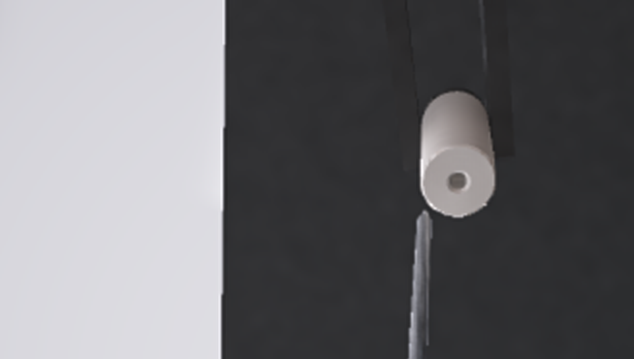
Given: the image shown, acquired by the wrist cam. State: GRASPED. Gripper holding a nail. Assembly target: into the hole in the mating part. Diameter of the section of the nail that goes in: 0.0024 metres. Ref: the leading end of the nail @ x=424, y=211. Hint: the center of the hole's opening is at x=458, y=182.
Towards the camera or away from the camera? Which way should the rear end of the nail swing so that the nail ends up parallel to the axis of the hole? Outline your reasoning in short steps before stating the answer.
Leading end at x=424, y=211
30 mm back along its center line: x=419, y=318
If it were straight, that would be at x=423, y=309
The difference has a component of 9.2 px away from the camera
At about 5.88 px/mm, that's 9.2 / 5.88 = 1.6 mm
Its rear end leans asin(1.6 / 30) = 3° that way, so its leading end points towards the camera
So: Towards

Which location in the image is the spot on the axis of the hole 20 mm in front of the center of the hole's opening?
x=462, y=236

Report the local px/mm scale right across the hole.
5.5

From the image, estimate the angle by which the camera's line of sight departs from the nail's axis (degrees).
30 degrees

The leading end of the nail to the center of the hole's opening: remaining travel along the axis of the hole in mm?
10.3 mm

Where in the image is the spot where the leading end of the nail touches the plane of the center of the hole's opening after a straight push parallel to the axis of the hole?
x=425, y=184

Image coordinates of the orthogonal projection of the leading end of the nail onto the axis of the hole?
x=460, y=208

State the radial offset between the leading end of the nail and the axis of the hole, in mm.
6.1 mm
